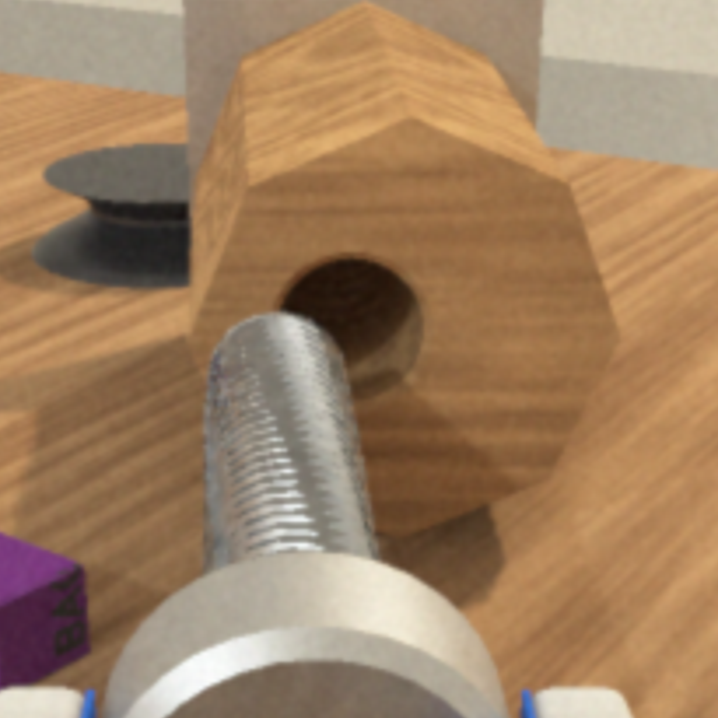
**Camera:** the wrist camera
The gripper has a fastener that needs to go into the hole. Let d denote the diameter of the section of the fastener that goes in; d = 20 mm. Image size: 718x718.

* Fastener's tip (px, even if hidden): (276, 377)
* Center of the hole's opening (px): (350, 334)
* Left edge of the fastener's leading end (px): (212, 386)
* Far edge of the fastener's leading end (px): (285, 438)
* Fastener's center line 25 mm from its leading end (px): (281, 446)
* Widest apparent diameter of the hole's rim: 149 px
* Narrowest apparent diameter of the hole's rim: 142 px
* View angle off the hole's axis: 19.0°
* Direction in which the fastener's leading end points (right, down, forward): [-0.04, -0.51, 0.86]
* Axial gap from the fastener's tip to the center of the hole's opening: 9.3 mm
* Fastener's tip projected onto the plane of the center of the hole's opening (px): (274, 355)
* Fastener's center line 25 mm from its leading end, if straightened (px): (281, 445)
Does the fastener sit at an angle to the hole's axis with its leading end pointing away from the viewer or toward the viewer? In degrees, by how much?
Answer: 0.0°
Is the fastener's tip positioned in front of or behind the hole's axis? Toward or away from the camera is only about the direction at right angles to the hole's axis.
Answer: Behind
